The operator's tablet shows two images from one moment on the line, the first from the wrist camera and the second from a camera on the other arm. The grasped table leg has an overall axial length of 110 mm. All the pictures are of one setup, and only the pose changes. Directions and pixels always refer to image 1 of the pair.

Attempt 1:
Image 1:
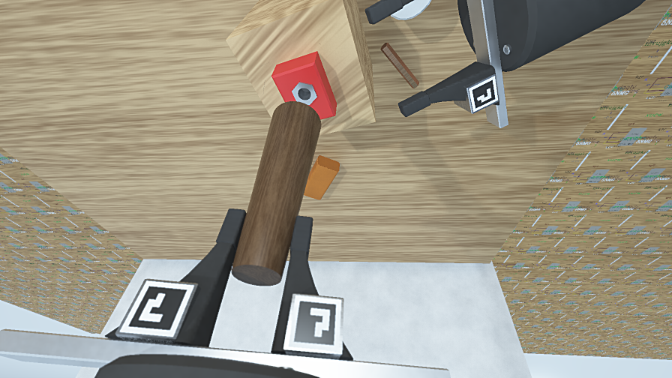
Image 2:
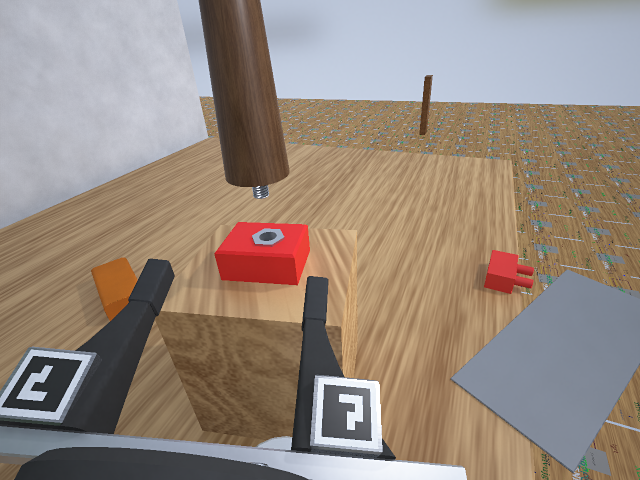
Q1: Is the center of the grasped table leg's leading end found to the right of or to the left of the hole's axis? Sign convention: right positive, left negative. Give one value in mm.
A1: 0.0
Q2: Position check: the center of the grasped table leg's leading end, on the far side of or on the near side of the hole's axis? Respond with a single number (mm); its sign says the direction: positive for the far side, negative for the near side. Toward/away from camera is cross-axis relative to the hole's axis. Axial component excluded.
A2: 0.0
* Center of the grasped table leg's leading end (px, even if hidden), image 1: (299, 112)

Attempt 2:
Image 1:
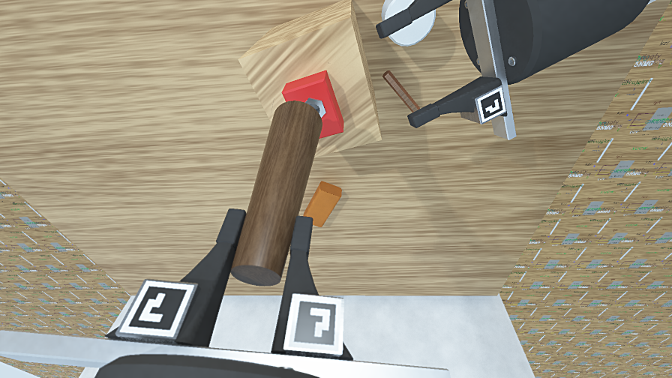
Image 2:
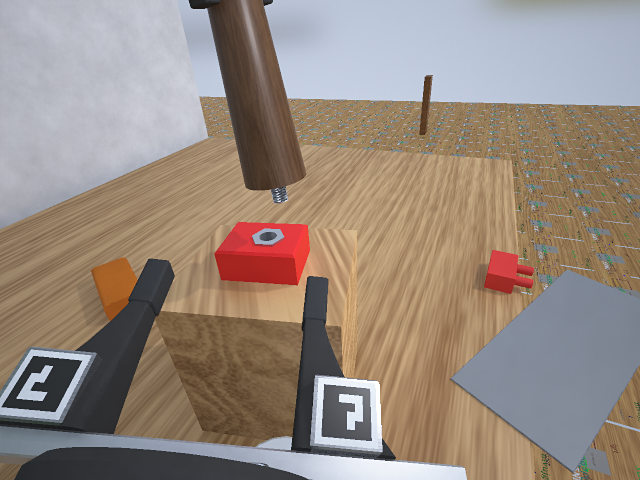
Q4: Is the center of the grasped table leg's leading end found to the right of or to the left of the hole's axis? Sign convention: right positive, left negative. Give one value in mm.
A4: -7.7
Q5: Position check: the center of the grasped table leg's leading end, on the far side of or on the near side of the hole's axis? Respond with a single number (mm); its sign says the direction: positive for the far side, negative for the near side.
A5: -5.0
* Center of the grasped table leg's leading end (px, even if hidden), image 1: (300, 112)

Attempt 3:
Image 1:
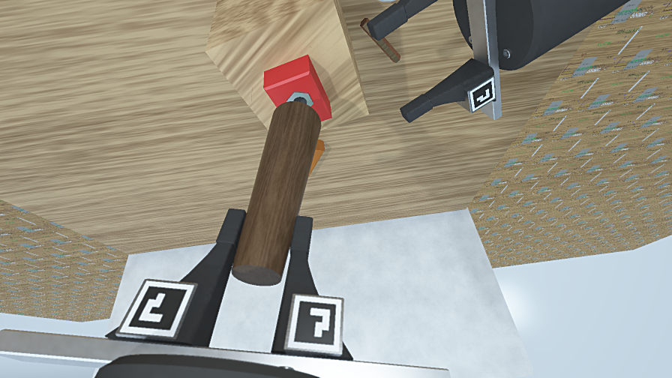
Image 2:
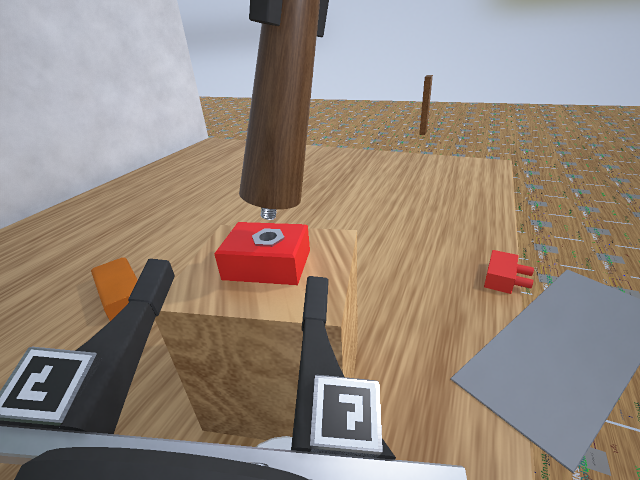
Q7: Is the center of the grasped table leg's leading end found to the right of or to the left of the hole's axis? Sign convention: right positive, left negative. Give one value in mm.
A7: -0.8
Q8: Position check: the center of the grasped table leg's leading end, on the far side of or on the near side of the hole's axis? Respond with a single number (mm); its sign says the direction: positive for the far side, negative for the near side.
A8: -1.5
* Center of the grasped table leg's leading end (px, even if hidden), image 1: (299, 112)

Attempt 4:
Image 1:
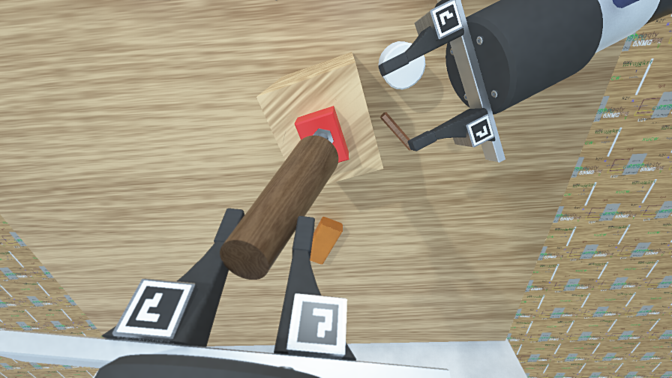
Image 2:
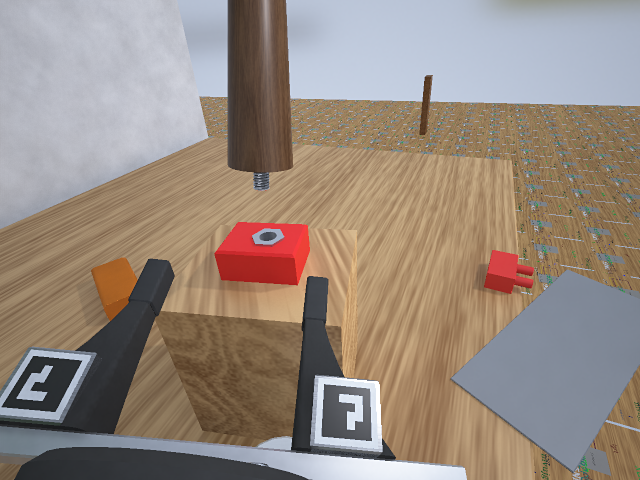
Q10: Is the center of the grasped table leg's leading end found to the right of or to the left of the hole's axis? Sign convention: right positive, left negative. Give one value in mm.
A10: 0.3
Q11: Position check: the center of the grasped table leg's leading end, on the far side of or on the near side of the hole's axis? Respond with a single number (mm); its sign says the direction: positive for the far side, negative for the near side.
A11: -1.3
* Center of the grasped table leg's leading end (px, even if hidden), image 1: (320, 151)
